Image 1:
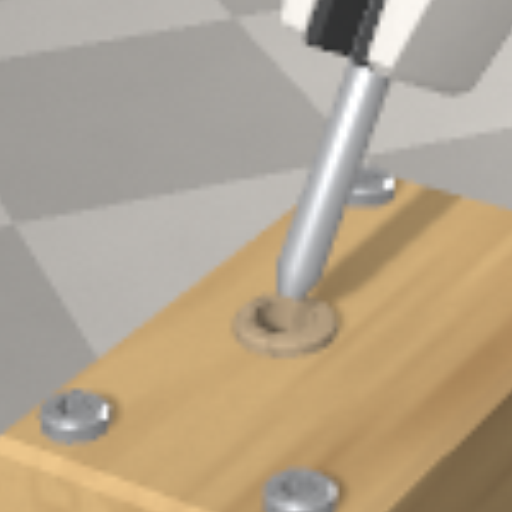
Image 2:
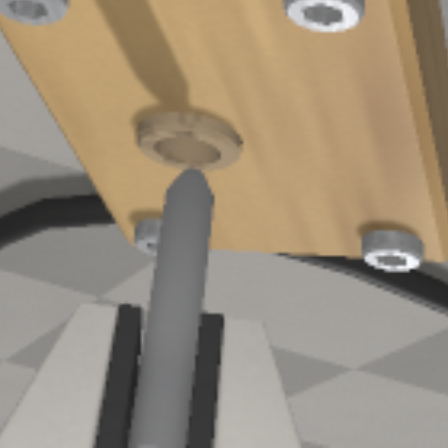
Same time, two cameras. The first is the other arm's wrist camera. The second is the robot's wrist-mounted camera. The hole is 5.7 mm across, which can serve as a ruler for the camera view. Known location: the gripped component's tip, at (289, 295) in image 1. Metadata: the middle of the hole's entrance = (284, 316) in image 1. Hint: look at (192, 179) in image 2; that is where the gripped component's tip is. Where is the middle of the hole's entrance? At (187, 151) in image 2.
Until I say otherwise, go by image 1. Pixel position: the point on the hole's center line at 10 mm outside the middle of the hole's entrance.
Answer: (282, 214)
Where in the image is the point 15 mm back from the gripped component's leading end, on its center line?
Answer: (347, 133)
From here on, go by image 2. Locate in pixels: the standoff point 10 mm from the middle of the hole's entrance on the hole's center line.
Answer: (171, 268)
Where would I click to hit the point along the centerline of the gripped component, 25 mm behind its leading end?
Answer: (162, 413)
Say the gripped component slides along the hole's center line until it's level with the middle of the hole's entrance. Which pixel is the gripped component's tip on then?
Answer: (195, 152)
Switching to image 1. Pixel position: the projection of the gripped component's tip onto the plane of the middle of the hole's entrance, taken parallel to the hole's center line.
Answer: (290, 319)
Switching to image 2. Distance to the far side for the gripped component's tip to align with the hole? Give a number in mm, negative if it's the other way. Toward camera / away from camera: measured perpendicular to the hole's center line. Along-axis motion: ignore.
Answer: 0
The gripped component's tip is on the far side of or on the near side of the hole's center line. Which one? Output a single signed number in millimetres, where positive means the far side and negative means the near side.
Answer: 0
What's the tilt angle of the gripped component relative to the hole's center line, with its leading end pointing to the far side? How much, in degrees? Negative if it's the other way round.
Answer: 29.5
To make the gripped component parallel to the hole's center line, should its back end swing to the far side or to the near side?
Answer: Far side
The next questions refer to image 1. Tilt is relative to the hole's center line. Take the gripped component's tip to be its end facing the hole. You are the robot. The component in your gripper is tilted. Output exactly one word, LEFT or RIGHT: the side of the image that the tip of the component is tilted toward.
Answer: LEFT
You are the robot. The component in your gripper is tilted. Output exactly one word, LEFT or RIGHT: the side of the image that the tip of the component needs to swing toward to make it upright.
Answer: RIGHT
